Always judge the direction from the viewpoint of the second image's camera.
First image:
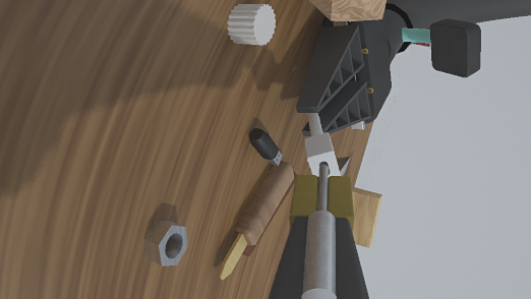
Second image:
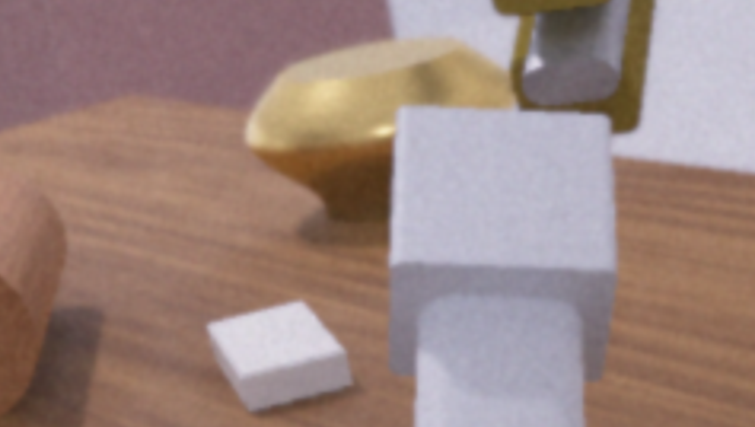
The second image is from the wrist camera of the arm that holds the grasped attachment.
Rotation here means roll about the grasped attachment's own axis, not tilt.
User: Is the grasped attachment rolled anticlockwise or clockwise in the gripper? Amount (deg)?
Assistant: clockwise, 3°
